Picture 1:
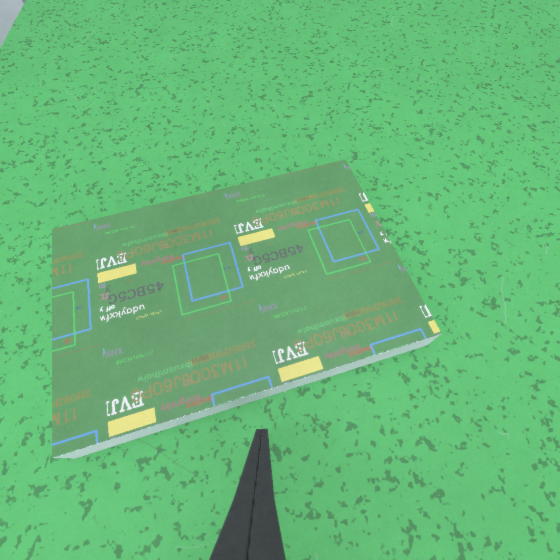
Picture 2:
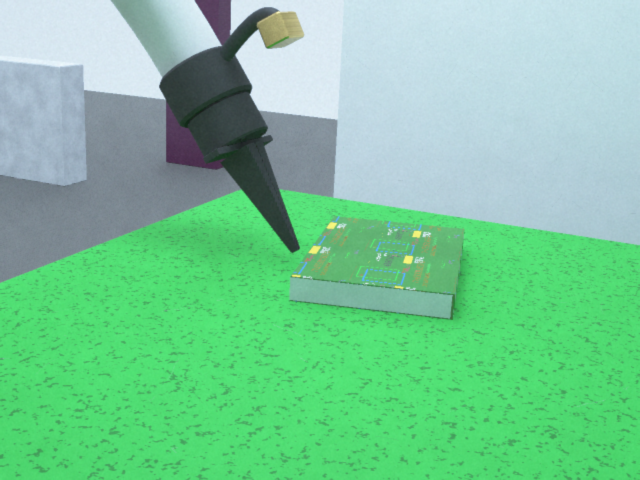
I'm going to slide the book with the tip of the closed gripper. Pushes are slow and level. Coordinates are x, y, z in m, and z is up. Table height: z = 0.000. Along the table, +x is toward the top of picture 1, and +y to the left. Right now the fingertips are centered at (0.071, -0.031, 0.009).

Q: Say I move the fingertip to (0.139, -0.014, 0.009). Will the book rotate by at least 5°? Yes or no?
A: No

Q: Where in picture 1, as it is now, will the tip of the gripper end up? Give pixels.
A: (236, 304)

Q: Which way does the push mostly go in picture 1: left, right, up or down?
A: up

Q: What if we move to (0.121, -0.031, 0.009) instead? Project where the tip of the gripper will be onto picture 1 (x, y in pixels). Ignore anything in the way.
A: (264, 334)
